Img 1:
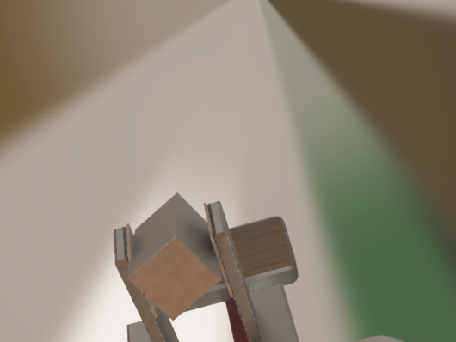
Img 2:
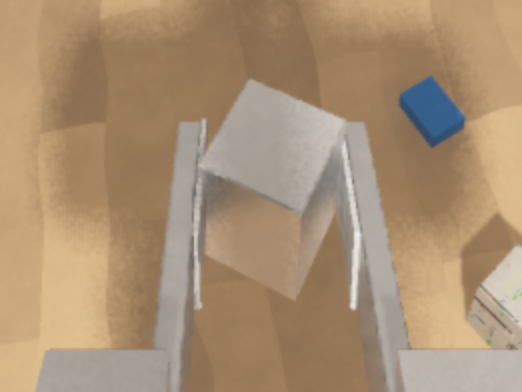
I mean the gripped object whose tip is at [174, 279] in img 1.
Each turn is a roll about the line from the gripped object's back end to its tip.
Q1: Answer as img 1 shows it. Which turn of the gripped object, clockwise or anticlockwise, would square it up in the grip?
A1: Clockwise
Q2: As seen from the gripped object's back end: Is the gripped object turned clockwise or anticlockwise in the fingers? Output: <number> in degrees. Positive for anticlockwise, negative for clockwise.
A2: -27
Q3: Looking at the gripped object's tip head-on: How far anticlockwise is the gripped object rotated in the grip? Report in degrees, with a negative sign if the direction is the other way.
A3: 27
